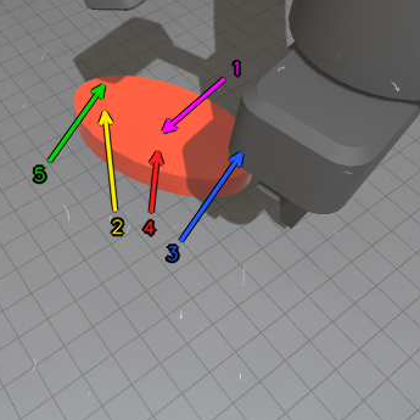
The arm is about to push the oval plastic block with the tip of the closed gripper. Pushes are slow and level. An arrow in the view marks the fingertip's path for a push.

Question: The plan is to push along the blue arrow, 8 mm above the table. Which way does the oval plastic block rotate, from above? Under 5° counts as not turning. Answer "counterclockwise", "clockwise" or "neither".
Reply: counterclockwise
